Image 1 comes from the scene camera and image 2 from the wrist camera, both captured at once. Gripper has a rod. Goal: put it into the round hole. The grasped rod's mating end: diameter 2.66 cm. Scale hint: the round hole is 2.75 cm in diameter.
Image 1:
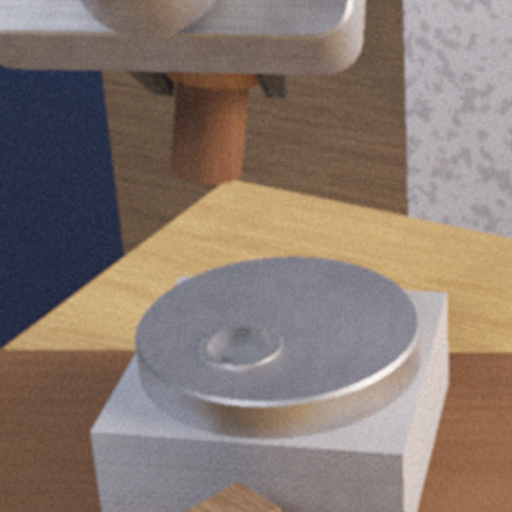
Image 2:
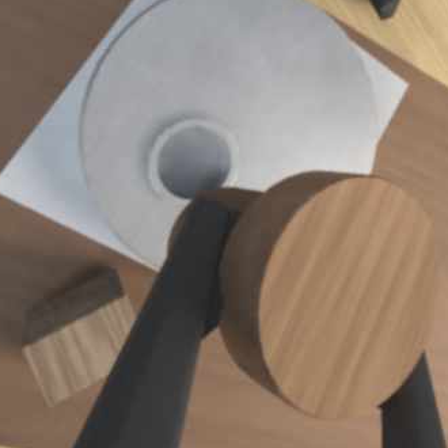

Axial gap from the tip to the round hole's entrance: 85.7 mm
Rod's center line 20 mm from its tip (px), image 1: [209, 121]
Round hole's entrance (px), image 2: [195, 162]
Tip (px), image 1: [205, 171]
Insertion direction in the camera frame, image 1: [0.00, 0.88, 0.48]
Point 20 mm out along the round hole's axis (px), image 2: [207, 168]
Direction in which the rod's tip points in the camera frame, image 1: [-0.14, 0.92, 0.37]
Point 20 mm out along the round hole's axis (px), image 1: [237, 302]
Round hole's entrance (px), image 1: [241, 344]
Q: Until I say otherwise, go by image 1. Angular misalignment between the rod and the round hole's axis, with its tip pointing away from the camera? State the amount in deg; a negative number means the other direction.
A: -5
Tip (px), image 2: [223, 244]
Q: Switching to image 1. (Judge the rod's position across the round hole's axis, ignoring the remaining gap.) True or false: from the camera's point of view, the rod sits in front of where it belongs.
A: True
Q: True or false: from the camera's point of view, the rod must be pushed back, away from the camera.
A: True
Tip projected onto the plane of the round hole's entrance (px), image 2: [163, 193]
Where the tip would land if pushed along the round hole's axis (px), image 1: [223, 363]
